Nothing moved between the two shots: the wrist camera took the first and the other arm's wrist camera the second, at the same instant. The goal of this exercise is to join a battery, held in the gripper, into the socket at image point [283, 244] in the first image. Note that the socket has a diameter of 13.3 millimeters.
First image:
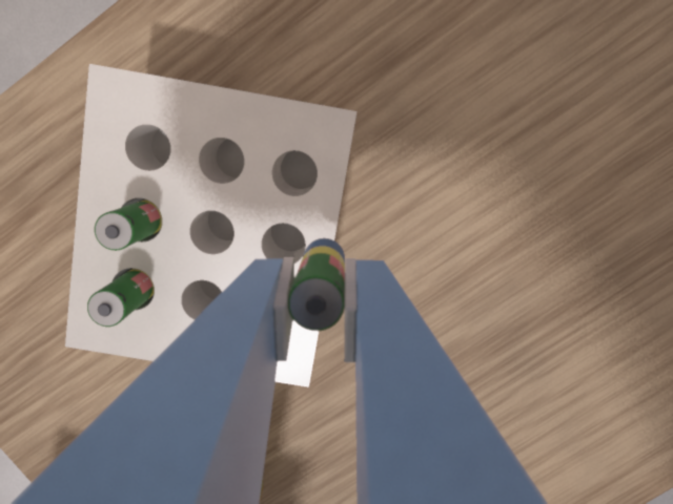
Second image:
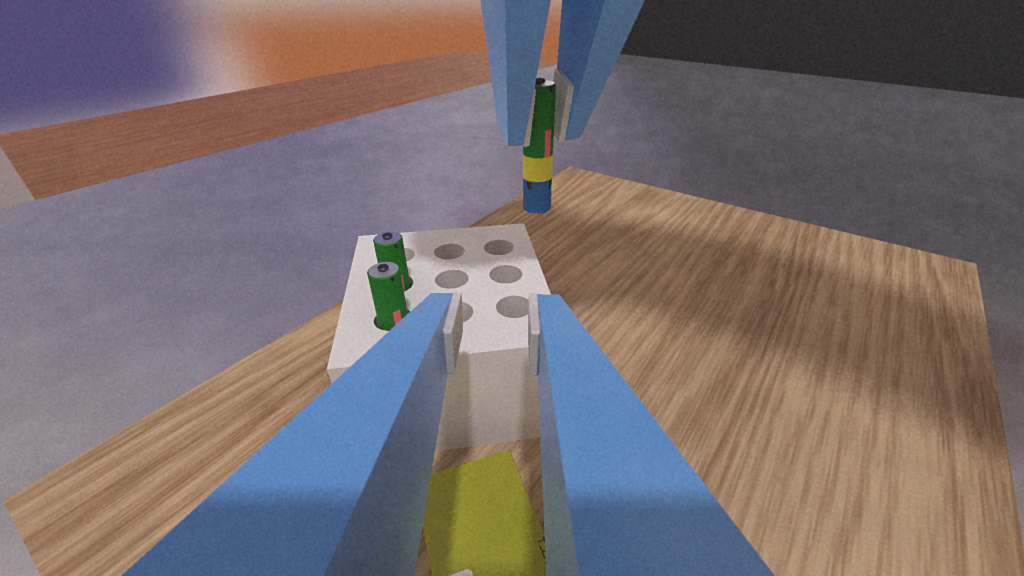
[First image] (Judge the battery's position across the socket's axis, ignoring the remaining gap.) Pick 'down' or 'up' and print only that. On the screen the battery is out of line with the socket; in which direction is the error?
up
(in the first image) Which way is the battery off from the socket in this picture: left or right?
right
